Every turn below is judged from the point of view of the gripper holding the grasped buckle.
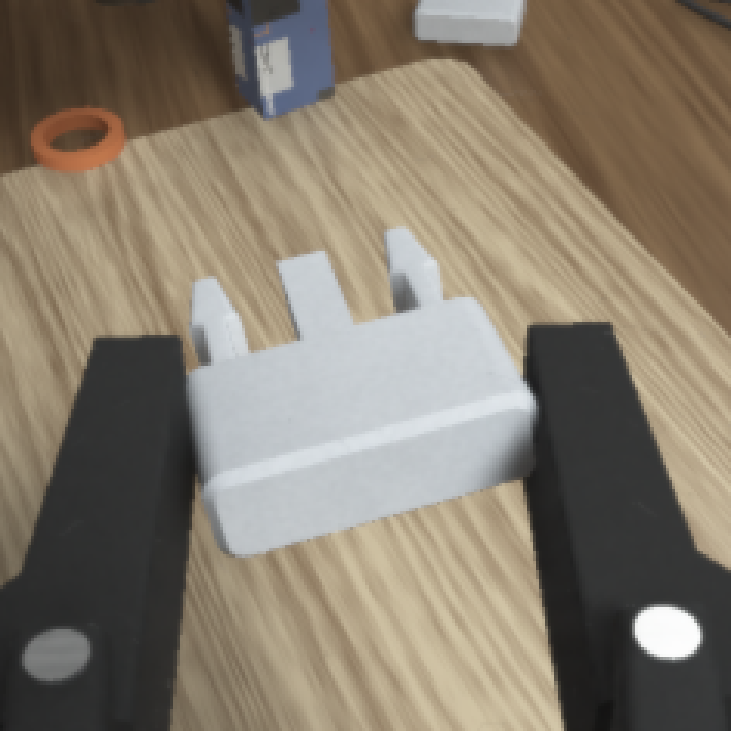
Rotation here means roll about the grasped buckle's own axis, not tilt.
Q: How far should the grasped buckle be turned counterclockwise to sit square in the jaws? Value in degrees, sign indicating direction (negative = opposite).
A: -9
